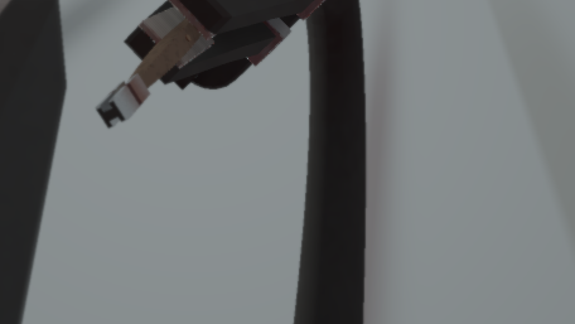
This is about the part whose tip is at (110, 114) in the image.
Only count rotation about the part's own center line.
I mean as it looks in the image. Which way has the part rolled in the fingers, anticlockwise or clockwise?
Clockwise
